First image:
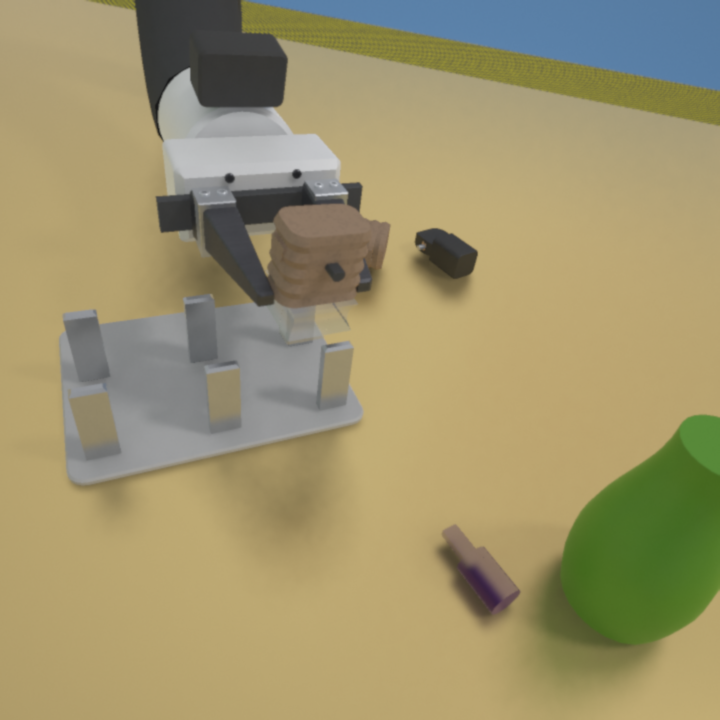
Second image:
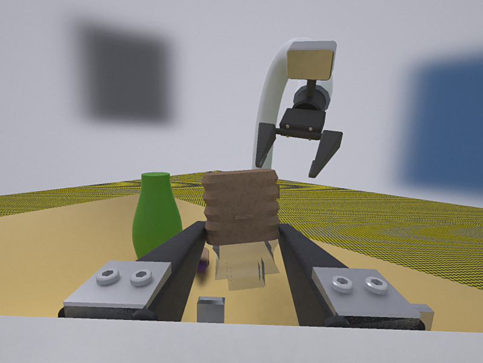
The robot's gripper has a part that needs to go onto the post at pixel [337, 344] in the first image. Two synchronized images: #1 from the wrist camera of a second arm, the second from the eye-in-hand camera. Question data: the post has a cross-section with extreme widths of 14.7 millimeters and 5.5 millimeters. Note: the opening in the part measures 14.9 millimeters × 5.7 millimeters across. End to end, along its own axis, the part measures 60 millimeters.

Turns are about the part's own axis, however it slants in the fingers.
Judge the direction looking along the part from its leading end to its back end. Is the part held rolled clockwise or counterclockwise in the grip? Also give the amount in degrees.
Clockwise, 6°

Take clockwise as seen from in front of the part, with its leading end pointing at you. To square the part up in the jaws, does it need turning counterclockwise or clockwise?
Counterclockwise

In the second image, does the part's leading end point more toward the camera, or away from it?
Away

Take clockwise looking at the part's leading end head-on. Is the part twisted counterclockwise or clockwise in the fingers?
Clockwise
